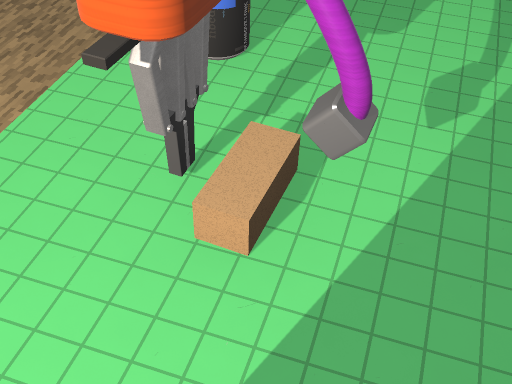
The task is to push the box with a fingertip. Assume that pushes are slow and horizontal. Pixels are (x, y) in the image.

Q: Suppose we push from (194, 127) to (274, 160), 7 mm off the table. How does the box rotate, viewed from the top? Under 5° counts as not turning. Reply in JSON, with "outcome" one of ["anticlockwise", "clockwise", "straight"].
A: {"outcome": "clockwise"}
